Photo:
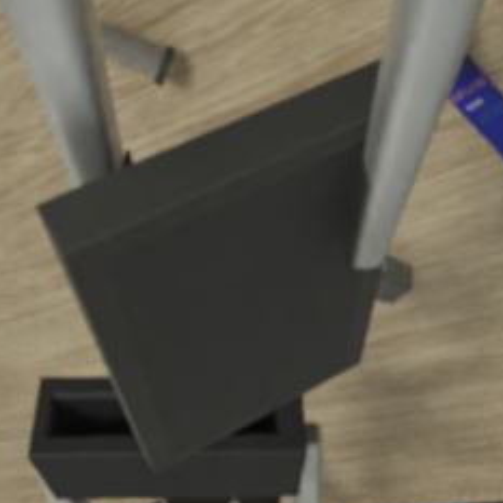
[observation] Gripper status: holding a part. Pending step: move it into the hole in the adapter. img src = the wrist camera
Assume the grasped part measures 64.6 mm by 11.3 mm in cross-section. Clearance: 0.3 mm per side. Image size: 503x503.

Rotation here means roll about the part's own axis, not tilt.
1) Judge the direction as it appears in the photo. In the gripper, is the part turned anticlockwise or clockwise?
anticlockwise
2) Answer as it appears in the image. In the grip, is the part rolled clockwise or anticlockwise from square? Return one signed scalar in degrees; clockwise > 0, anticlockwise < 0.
-29
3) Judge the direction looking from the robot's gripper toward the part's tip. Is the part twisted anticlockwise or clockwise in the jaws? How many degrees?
anticlockwise, 29°
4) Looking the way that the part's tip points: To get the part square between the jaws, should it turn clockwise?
yes
